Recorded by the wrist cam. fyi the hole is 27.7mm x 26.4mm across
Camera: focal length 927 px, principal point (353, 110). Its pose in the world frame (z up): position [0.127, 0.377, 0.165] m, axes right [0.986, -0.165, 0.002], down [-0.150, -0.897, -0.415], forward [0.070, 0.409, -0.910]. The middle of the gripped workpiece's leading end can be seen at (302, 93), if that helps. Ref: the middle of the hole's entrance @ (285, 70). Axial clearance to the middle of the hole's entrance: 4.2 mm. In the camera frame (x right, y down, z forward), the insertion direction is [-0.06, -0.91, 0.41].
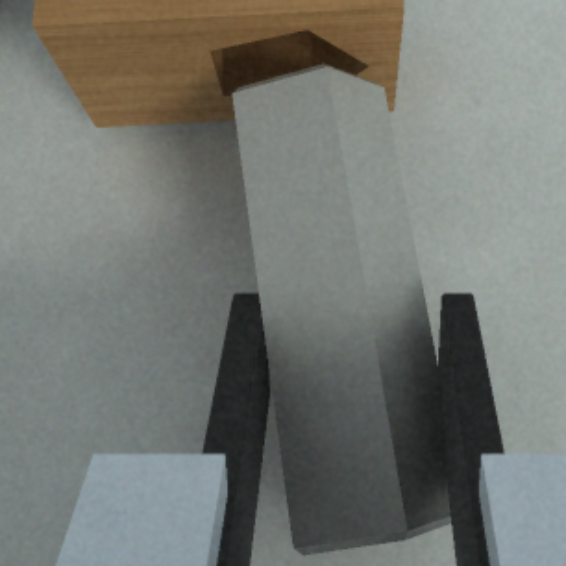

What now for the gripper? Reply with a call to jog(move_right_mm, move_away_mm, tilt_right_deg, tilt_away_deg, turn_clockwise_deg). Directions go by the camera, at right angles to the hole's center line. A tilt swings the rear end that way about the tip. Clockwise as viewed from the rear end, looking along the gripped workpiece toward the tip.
jog(-2.8, -0.7, -6, -5, 0)

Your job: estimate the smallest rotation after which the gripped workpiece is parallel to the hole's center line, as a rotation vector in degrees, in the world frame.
[-5, 1, -6]

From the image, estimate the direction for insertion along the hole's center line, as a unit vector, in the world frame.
[0.10, 0.99, 0.00]

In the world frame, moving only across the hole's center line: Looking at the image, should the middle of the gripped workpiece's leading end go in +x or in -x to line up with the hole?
-x

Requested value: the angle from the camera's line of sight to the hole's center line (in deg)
63°

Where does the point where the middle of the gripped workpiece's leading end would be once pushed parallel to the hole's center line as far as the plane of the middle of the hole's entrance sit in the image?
(301, 71)

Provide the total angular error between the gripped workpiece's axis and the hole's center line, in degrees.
8°
